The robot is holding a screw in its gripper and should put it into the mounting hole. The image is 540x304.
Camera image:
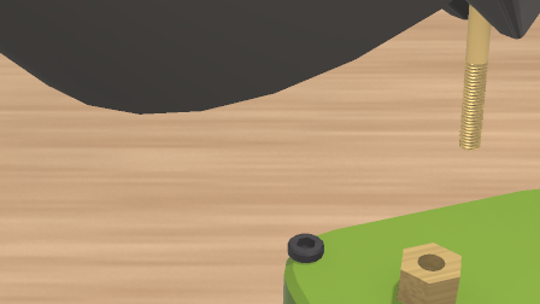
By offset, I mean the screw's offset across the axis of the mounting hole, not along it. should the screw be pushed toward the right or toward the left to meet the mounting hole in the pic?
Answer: toward the left

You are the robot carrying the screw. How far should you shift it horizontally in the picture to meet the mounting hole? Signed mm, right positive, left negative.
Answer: -3 mm

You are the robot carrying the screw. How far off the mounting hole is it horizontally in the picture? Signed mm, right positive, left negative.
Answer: +3 mm

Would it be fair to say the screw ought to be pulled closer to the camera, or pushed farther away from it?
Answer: pushed

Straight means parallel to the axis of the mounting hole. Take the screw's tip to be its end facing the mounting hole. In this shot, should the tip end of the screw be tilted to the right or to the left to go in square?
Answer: It should be tilted to the left.

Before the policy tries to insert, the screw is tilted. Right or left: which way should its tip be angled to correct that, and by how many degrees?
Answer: Left, 4 degrees

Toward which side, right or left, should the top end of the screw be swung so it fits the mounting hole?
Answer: right
